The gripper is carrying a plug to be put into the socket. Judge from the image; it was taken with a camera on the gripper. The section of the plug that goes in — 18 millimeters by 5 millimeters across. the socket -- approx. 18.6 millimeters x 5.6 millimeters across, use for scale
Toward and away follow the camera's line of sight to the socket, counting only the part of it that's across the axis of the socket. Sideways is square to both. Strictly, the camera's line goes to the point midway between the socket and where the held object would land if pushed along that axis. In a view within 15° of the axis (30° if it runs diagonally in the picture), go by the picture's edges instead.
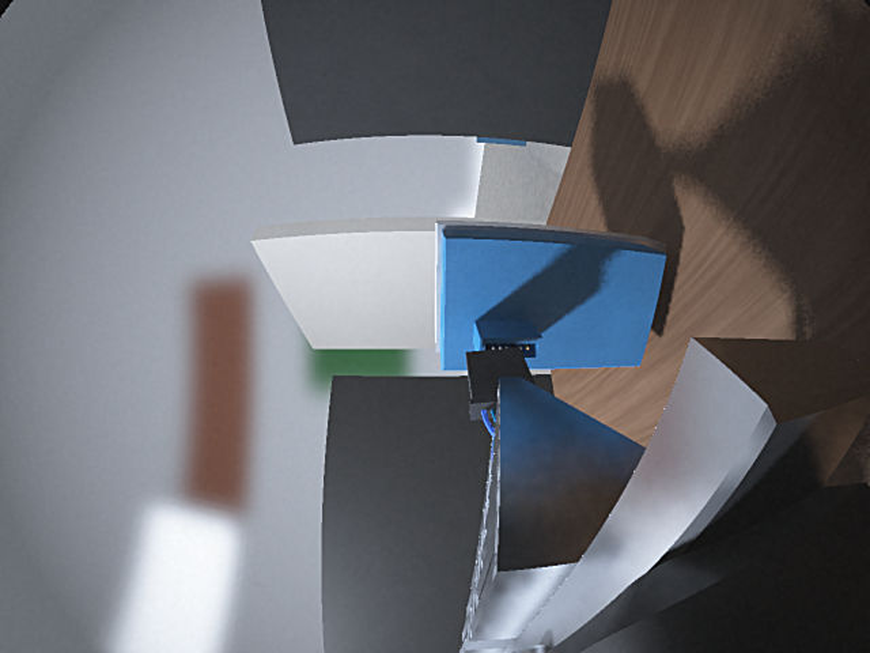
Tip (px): (493, 355)
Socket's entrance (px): (511, 350)
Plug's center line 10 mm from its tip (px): (497, 371)
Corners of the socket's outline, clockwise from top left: (485, 343), (538, 343), (536, 357), (484, 358)
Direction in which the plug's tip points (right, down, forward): [0.00, -0.45, 0.89]
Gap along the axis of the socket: 3.2 mm
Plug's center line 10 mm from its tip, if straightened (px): (498, 371)
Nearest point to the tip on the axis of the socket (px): (513, 355)
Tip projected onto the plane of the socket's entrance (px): (491, 351)
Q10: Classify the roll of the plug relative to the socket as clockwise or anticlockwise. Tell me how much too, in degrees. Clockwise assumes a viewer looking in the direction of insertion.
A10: Anticlockwise, 6.4 degrees
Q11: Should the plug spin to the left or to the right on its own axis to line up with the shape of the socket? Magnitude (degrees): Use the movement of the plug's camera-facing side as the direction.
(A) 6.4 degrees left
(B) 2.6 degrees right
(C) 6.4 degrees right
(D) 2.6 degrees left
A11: C
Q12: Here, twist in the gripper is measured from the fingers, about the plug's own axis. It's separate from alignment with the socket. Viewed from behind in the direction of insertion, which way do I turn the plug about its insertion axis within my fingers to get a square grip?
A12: Clockwise
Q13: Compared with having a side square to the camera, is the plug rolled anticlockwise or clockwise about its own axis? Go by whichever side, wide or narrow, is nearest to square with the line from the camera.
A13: Clockwise
